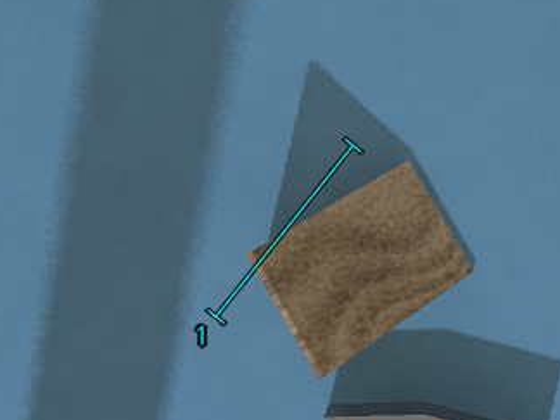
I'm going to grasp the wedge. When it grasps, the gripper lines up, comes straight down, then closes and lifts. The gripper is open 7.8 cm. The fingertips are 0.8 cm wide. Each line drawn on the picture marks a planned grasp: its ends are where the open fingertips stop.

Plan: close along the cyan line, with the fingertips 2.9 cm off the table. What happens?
It slips out as the fingers close.
